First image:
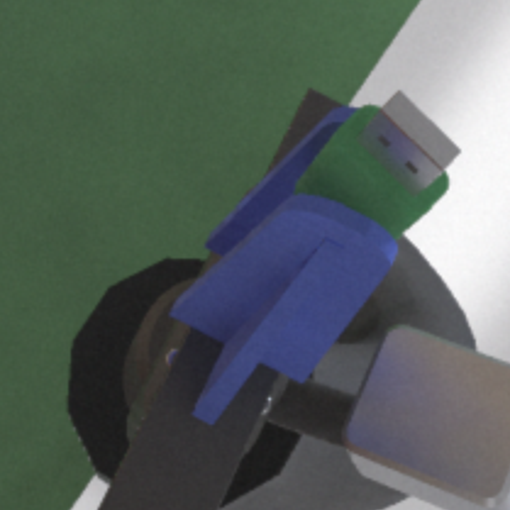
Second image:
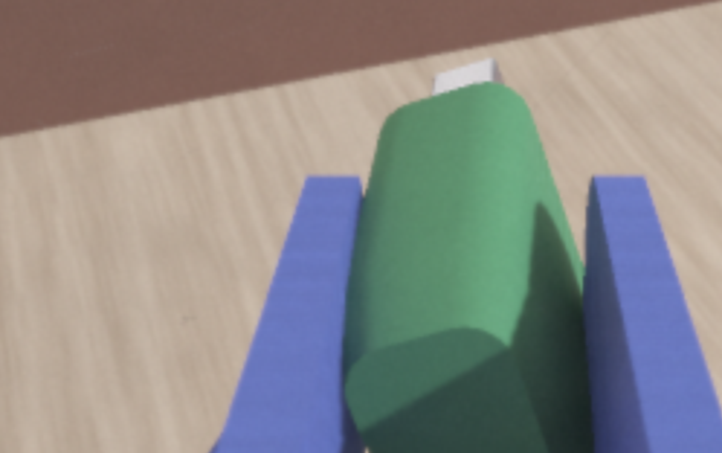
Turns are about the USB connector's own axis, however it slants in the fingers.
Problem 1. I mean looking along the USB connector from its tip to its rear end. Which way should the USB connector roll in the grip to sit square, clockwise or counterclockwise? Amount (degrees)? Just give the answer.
counterclockwise, 18 deg
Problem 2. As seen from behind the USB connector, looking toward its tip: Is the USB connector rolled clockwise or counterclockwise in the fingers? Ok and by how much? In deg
counterclockwise, 18 deg
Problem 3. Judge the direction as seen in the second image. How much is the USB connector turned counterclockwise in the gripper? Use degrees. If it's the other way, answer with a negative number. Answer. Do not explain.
18
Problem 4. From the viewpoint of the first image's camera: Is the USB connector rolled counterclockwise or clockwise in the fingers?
clockwise
